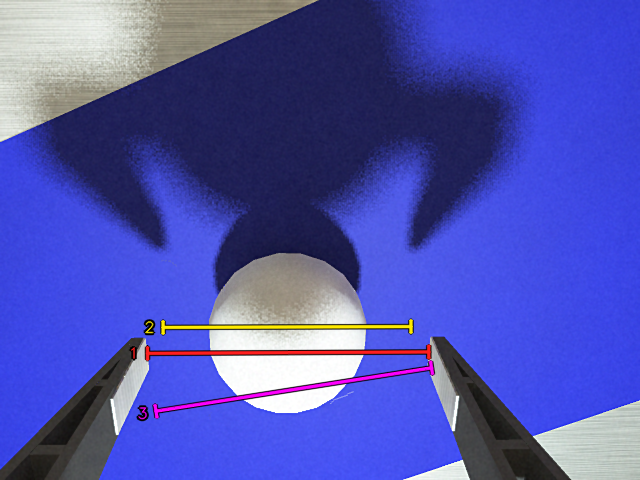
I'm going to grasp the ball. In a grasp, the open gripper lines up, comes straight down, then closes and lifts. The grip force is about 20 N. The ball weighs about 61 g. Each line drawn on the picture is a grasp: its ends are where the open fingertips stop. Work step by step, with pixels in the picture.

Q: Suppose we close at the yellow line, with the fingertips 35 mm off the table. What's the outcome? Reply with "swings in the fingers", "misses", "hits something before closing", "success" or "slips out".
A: Open fingertips: (163, 327) and (410, 326)
Way in: clear.
The fingers overlap it by 23 mm from their tips.
Width at the pads: 55 mm
Once gripped, the pads press on it about 10° from head-on.
Weight: about 61 g
Center of mass: (288, 330), 5 mm horizontally from the middle of where it's gripped
The pads can hold that.
Answer: success
